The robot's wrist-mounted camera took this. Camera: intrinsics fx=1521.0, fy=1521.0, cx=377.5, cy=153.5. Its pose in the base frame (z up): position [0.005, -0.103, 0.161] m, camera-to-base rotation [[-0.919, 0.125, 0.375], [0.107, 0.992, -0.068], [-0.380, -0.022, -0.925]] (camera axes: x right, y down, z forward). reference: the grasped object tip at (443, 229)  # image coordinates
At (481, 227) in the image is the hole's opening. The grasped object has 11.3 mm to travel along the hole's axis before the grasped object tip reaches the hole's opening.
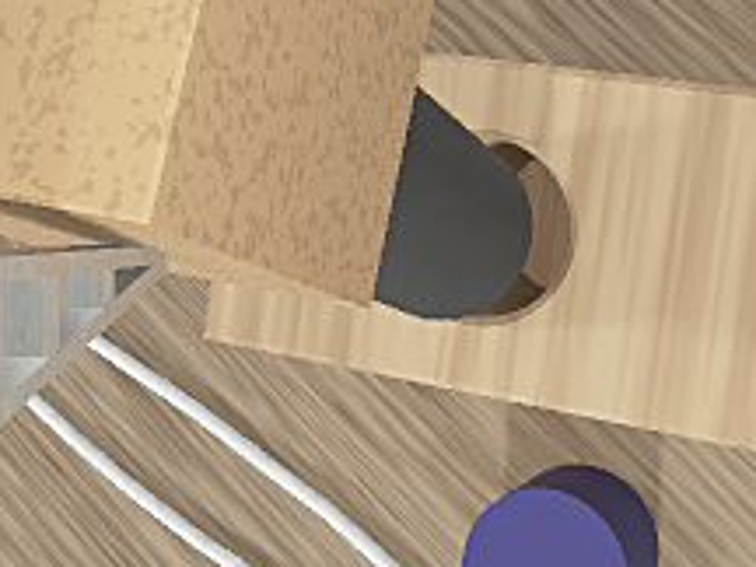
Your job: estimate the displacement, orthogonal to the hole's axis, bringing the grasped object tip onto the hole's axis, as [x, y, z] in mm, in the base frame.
[-2.9, 0.3, 0.0]

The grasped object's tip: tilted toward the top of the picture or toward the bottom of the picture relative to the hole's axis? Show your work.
Tip at (443, 229)
50 mm back along its center line: (340, 166)
If it were straight, that would be at (320, 238)
The difference has a component of 70.4 px toward the top of the picture
At about 7.22 px/mm, that's 70.4 / 7.22 = 9.8 mm
Its back end leans asin(9.8 / 50) = 11° that way, so its tip points toward the bottom of the picture
Answer: down

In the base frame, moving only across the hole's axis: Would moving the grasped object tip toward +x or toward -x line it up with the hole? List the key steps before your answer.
Move toward the bottom of the picture ≈ 0.2 mm, along [0.04, 1.00, 0.00]
Move away from the viewer ≈ -2.9 mm, along [1.00, -0.04, 0.00]
x: 0.2 × 0.04 + -2.9 × 1.0 = -2.9 mm
Answer: -x

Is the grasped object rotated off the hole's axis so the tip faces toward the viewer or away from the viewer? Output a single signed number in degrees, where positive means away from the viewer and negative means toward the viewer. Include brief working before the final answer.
Tip at (443, 229)
50 mm back along its center line: (340, 166)
If it were straight, that would be at (320, 238)
The difference has a component of 22.2 px toward the viewer
At about 6.59 px/mm, that's 22.2 / 6.59 = 3.4 mm
Its back end leans asin(3.4 / 50) = 4° that way, so its tip points away from the viewer
Answer: 4

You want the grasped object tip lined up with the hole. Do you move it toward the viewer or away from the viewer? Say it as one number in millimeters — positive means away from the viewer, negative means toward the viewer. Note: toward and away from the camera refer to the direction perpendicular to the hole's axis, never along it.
-2.9

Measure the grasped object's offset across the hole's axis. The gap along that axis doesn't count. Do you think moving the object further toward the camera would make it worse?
No
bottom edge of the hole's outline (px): (487, 317)
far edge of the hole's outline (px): (397, 233)
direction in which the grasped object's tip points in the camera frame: [0.32, 0.22, 0.92]
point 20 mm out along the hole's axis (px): (441, 230)
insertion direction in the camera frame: [0.38, 0.02, 0.92]
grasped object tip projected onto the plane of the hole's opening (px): (465, 228)
